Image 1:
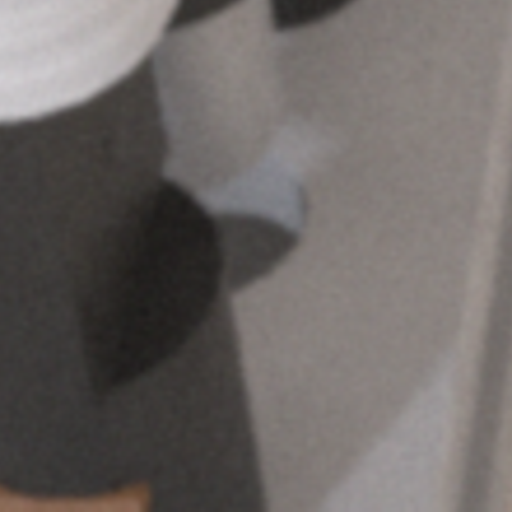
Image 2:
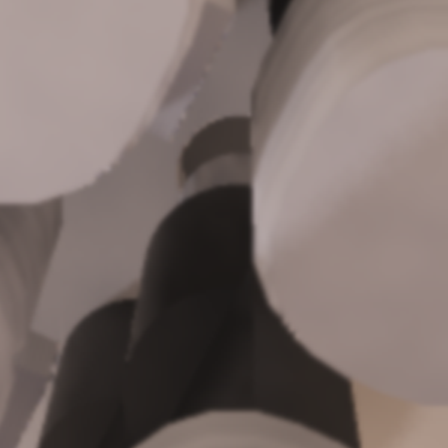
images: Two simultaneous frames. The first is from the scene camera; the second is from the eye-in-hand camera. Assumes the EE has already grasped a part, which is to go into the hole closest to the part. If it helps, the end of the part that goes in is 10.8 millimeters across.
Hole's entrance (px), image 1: (207, 219)
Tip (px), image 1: (191, 126)
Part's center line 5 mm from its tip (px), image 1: (179, 64)
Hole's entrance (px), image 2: (239, 174)
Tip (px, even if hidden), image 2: (239, 210)
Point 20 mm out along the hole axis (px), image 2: (240, 251)
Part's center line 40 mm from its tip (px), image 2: (237, 423)
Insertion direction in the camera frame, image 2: [0.00, -0.18, 0.98]
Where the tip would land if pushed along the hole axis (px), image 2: (238, 180)
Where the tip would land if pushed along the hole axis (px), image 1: (208, 226)
